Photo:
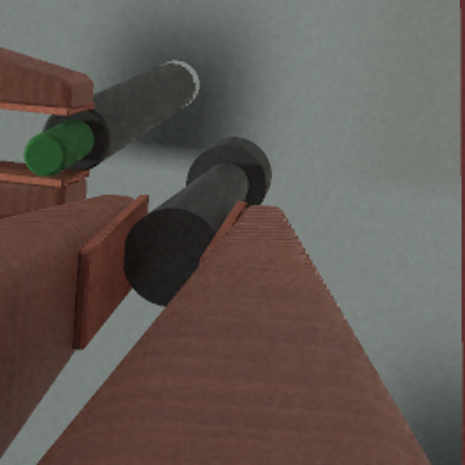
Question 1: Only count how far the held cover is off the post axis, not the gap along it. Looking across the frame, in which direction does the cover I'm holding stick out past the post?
To the right.

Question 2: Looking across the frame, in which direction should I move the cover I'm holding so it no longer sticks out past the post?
To the left.

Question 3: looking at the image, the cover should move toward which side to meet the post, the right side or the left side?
the left side

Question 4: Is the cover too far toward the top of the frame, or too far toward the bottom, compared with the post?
Too far toward the bottom

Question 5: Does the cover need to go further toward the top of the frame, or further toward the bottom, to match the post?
Further toward the top
